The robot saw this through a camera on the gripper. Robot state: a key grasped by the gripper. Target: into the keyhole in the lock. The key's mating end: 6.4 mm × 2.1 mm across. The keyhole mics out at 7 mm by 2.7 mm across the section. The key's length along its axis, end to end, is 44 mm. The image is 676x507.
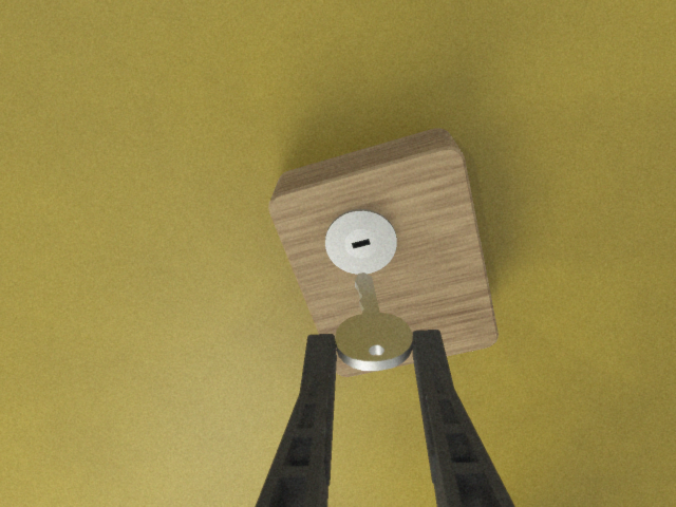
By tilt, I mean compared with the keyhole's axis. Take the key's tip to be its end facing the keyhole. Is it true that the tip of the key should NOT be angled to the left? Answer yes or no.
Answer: yes

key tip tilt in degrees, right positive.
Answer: -5

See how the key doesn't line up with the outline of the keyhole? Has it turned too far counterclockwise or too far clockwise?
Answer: clockwise

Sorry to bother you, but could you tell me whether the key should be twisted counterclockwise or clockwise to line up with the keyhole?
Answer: Counterclockwise
